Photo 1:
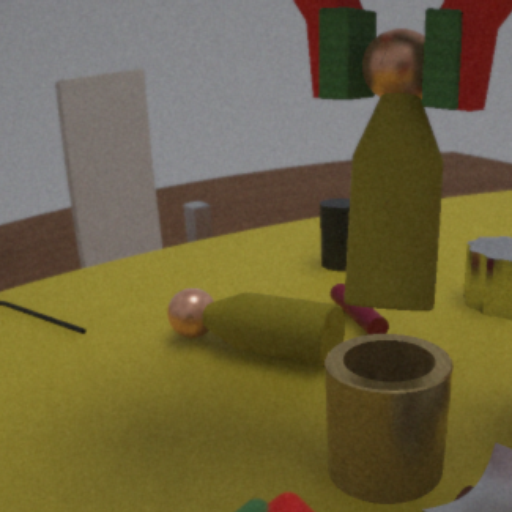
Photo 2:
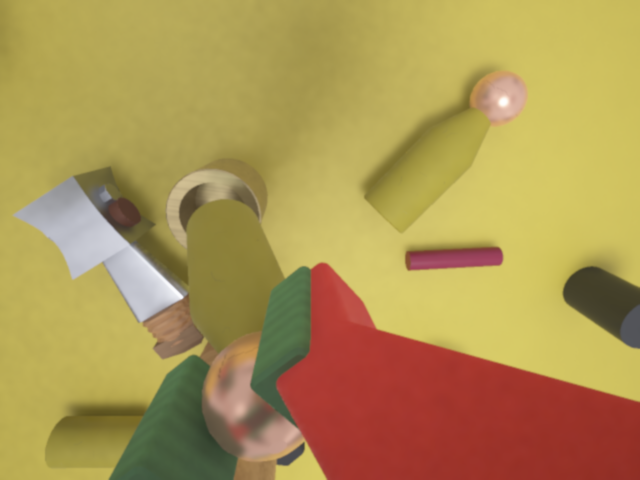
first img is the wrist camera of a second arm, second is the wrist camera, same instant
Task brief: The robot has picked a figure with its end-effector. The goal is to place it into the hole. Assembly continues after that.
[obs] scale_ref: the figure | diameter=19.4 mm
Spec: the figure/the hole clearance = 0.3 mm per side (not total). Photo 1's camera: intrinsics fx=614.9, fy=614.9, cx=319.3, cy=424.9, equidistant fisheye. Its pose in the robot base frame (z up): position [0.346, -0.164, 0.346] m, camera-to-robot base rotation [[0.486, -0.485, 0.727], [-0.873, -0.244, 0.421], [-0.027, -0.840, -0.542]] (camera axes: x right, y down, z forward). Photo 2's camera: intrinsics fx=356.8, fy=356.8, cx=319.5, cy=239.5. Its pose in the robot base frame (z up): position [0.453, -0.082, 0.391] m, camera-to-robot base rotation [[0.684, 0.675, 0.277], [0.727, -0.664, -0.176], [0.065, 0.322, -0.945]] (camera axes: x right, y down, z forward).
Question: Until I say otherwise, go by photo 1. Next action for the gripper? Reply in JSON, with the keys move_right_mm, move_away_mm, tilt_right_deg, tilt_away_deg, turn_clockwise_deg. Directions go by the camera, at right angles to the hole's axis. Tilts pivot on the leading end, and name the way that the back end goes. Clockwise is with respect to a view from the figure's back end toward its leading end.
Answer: {"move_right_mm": 0.4, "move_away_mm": -5.2, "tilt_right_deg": -3, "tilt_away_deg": -18, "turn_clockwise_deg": 0}
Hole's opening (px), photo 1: [389, 359]
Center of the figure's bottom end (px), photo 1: [388, 306]
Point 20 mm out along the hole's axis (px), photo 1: [391, 271]
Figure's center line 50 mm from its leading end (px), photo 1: [401, 81]
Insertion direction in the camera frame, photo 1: [0.03, 0.84, 0.54]
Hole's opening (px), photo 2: [213, 216]
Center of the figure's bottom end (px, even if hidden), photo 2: [224, 231]
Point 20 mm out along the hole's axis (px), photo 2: [195, 237]
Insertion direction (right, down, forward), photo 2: [-0.07, -0.32, 0.94]
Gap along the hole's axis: 10 mm
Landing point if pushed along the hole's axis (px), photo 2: [230, 221]
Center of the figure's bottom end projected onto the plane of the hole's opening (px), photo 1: [387, 349]
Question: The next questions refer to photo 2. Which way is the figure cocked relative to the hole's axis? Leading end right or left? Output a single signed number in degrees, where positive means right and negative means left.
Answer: -15.6
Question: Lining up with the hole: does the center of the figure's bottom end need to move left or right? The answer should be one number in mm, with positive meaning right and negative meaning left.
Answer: -5
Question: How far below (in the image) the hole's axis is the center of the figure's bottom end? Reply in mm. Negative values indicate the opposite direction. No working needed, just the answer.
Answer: +2
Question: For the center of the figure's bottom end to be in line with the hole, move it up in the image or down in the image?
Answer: Up
